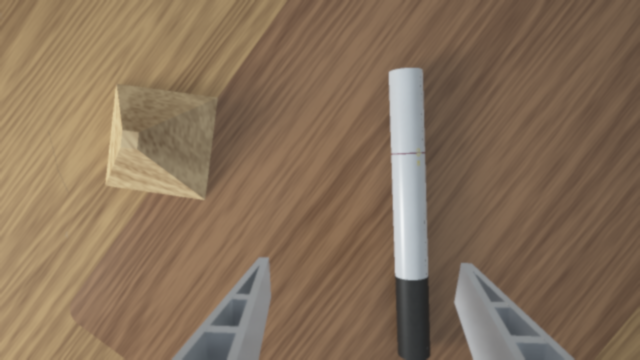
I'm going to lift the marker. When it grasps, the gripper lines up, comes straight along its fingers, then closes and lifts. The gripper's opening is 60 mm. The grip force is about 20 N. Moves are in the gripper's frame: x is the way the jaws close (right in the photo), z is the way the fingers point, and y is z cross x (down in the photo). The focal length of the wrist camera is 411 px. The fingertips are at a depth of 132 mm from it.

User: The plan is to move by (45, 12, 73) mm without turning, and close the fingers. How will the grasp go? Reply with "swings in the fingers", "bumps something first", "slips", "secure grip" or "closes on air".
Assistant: secure grip

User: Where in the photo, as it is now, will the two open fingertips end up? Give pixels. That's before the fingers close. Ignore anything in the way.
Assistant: (384, 210) and (507, 213)

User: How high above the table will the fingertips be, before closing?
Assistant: 8 mm

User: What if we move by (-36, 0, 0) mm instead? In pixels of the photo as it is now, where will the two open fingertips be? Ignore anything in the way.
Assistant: (158, 274) and (343, 279)
